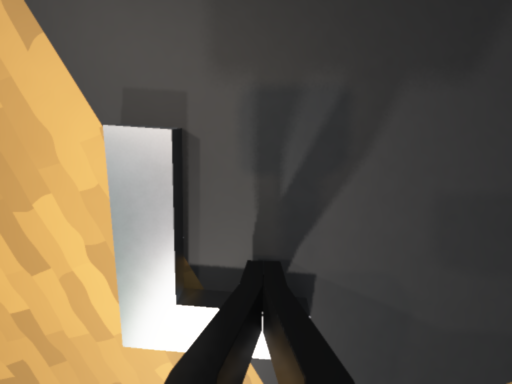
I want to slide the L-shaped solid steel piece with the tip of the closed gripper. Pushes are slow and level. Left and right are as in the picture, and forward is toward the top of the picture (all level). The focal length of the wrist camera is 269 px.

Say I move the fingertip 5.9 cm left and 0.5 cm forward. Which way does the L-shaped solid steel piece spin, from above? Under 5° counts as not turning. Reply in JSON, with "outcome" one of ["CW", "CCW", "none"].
{"outcome": "none"}

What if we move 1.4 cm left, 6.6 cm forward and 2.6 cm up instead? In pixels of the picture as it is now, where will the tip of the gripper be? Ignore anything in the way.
(222, 154)
